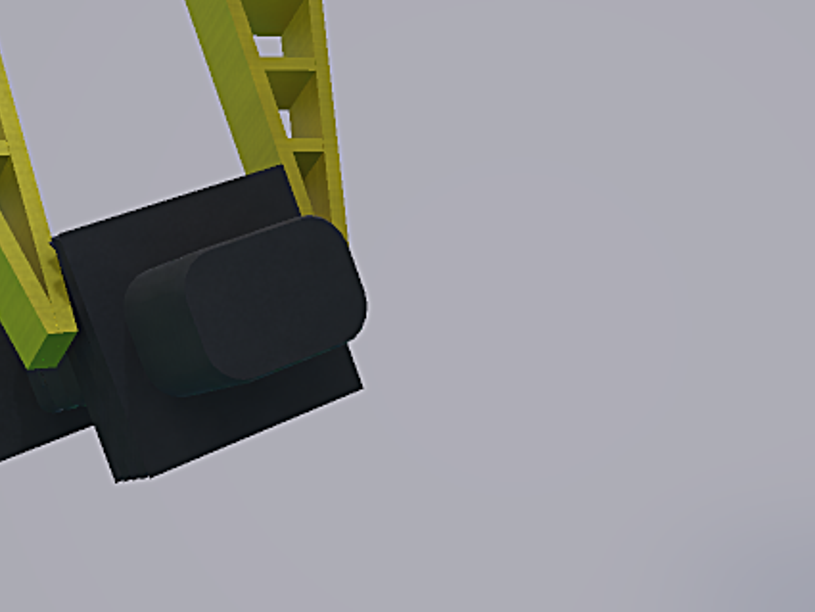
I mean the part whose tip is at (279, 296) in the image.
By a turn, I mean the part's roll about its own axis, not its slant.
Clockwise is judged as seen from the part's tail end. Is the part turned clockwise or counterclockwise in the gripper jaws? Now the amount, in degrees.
14° clockwise
